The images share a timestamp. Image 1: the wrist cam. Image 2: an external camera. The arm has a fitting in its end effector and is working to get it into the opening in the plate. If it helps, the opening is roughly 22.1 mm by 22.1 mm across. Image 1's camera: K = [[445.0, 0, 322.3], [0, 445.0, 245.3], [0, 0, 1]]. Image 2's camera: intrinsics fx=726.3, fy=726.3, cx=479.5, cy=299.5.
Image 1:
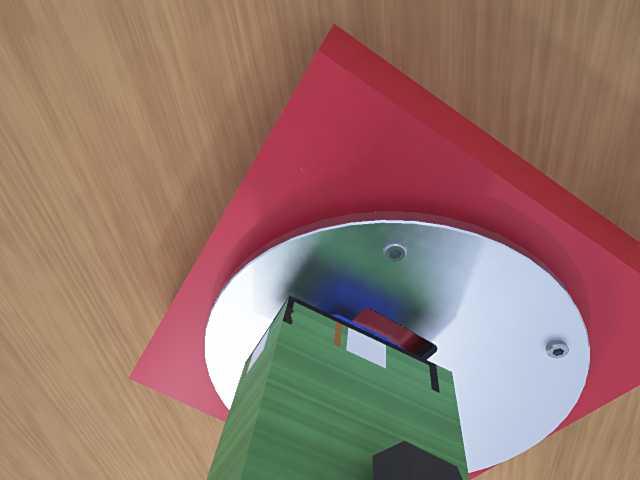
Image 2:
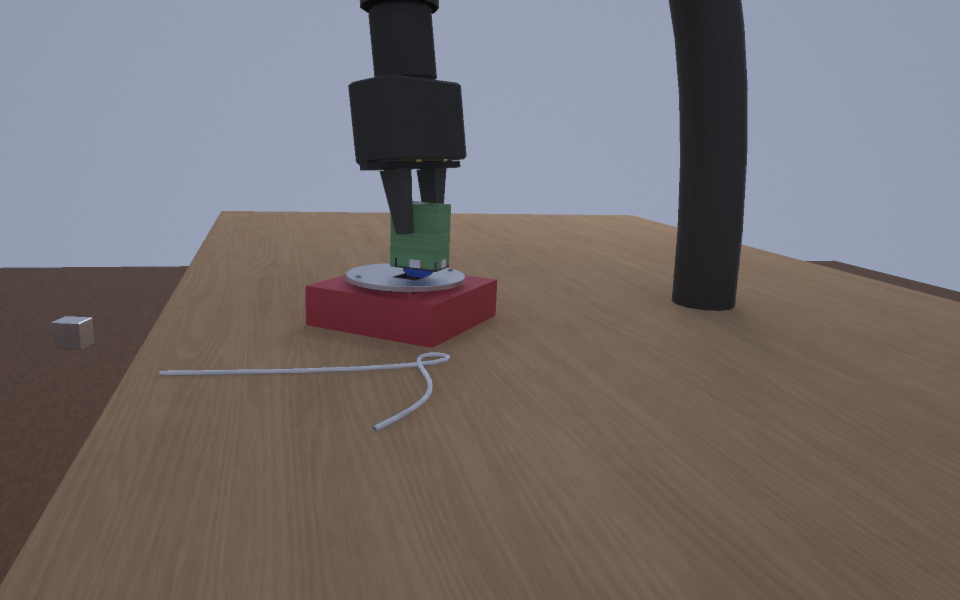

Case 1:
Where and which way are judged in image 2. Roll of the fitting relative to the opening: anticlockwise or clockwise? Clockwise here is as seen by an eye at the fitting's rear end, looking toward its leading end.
Anticlockwise
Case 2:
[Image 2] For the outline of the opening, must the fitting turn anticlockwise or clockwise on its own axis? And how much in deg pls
Clockwise, 4.1 degrees
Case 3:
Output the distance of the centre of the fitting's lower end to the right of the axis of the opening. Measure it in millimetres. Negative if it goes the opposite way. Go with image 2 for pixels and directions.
7.9
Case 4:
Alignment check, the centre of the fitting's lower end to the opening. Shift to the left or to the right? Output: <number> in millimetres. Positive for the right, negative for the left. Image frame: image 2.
-7.9
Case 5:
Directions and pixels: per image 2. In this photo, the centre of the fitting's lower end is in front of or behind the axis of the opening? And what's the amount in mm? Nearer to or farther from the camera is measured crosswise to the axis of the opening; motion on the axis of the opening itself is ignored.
In front, 4.4 mm
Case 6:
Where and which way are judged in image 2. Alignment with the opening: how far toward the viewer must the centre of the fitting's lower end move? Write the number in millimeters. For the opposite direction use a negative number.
-4.4
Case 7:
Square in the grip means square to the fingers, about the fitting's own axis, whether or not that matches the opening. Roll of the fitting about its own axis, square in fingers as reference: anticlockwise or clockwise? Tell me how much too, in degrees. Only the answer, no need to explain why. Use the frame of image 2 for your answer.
Anticlockwise, 14.8 degrees
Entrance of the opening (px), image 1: (376, 352)
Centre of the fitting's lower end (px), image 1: (347, 344)
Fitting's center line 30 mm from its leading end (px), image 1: (337, 452)
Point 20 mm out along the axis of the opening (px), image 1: (375, 418)
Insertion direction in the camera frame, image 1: [0.11, -0.56, 0.82]
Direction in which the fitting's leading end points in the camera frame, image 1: [0.11, -0.56, 0.82]
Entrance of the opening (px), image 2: (410, 276)
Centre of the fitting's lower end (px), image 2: (419, 275)
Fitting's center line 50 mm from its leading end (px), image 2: (420, 217)
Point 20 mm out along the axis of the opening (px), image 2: (410, 253)
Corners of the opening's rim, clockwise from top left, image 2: (392, 277), (405, 273), (427, 276), (414, 280)
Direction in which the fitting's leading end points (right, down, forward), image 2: [-0.04, 0.97, 0.23]
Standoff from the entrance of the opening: 2.1 mm
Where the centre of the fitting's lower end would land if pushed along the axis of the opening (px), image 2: (419, 277)
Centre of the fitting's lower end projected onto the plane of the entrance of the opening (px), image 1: (348, 338)
